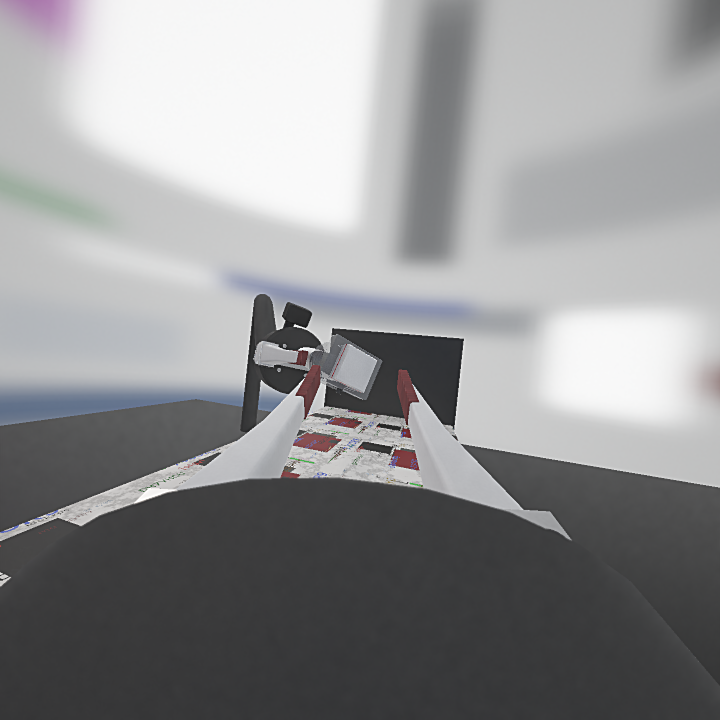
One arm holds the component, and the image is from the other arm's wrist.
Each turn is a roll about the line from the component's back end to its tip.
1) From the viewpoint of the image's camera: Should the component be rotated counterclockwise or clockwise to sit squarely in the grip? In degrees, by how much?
Counterclockwise, 13 deg
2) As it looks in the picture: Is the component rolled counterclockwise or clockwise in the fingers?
Clockwise
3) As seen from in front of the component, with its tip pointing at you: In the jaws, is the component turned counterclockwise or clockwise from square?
Clockwise
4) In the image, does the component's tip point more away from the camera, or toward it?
Toward
